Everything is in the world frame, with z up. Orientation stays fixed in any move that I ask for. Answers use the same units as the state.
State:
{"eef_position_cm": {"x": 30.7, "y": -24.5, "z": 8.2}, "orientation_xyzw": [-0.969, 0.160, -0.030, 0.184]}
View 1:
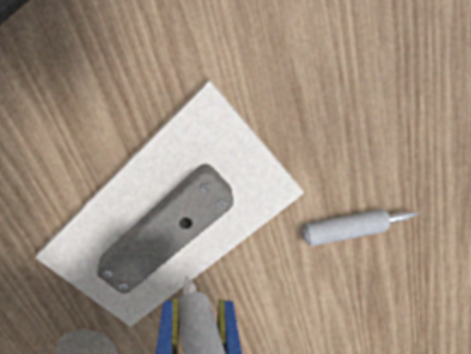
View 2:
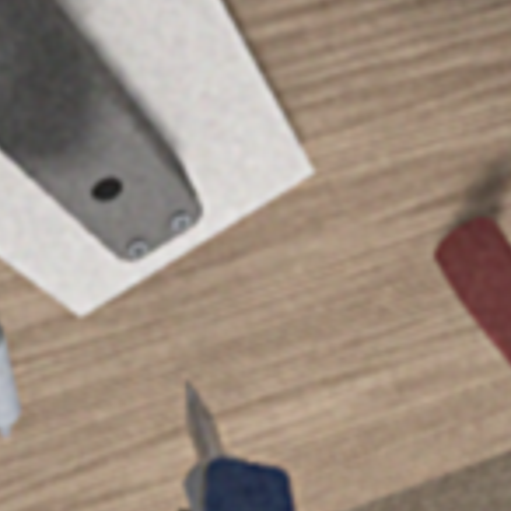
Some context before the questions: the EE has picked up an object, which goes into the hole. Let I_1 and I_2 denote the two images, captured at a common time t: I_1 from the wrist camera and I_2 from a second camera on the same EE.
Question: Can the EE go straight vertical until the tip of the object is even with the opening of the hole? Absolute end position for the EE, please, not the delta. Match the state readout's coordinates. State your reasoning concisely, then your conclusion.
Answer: Now at {"x": 30.7, "y": -24.5, "z": 8.2}
Move by {"x": 0.0, "y": 0.0, "z": -4.2}
x: 30.7 + 0.0 = 30.7
y: -24.5 + 0.0 = -24.5
z: 8.2 - 4.2 = 4.0
Final answer: {"x": 30.7, "y": -24.5, "z": 4.0}
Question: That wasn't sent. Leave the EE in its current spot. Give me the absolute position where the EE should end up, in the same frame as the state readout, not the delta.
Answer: {"x": 30.7, "y": -24.5, "z": 8.2}
